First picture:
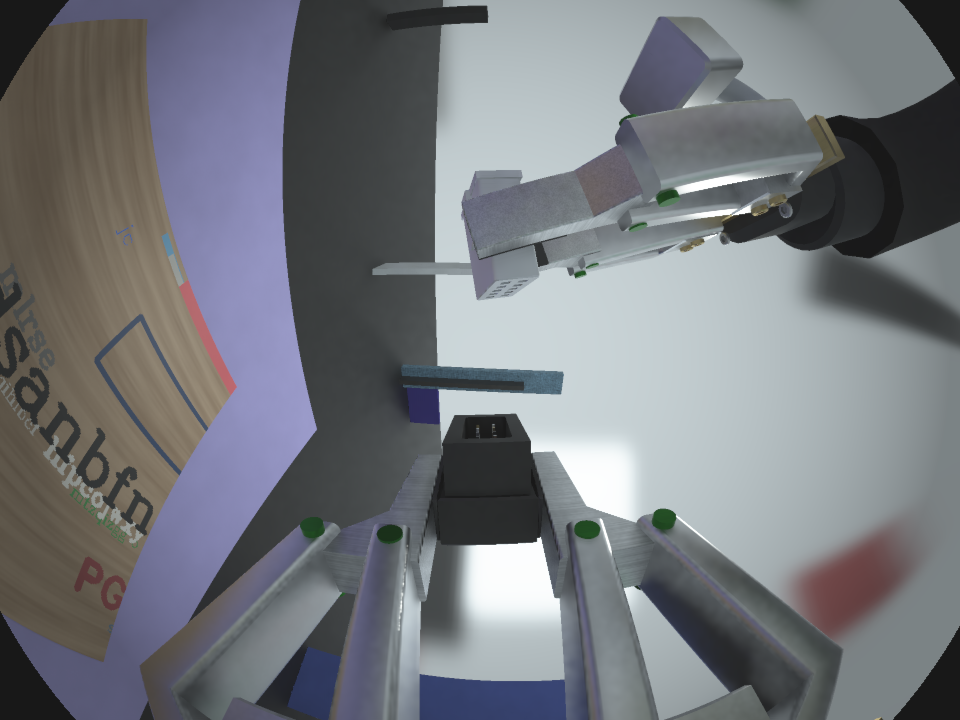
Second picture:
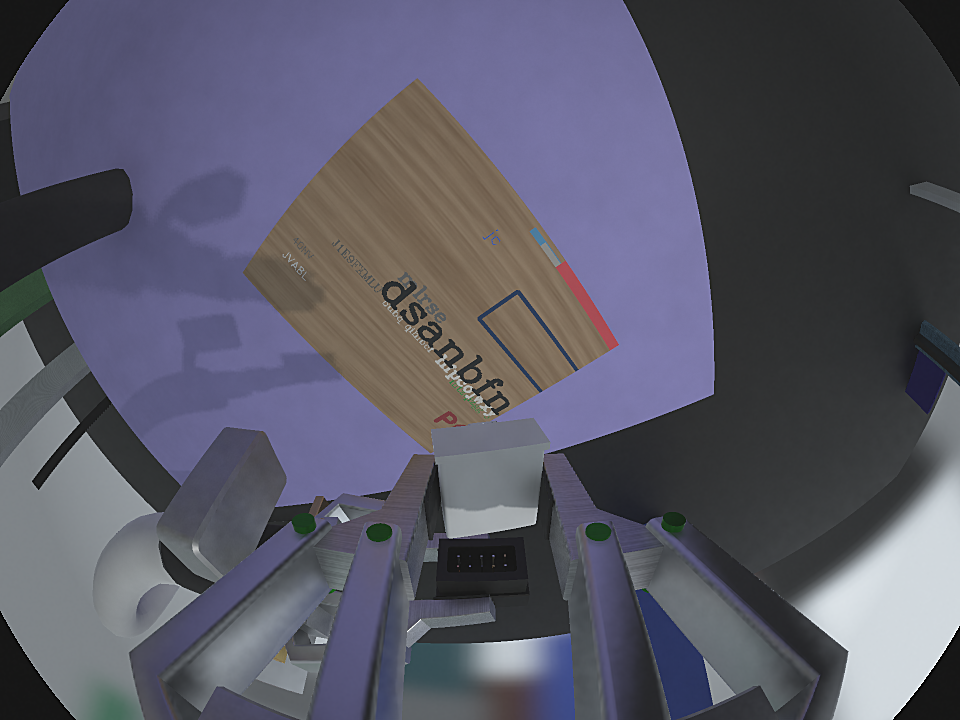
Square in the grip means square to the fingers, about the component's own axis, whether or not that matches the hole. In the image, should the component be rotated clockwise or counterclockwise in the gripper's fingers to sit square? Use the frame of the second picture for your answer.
clockwise

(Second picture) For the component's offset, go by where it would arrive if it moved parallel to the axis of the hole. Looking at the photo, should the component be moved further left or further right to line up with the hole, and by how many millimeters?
Further left, 2.3 mm

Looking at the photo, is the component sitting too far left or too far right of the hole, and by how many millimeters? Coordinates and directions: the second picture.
Too far right, 2.3 mm

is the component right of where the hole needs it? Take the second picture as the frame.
yes

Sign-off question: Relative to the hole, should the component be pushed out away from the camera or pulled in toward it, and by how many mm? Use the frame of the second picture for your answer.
Out away from the camera, 5.8 mm

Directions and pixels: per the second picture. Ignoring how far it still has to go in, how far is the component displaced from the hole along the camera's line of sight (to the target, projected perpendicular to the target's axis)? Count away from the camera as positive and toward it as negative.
-5.8 mm

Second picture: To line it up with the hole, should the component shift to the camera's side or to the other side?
the other side

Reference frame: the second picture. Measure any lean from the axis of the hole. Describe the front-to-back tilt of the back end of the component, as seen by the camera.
Leaning away from the camera

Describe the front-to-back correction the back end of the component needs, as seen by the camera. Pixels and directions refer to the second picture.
Leaning toward the camera

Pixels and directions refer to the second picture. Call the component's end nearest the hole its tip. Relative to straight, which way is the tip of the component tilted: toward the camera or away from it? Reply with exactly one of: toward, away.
toward

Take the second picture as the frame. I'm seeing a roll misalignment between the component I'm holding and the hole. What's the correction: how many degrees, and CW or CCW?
11° CW

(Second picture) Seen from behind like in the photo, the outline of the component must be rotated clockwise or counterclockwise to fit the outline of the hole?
clockwise

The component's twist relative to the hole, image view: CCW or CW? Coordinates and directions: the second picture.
CCW
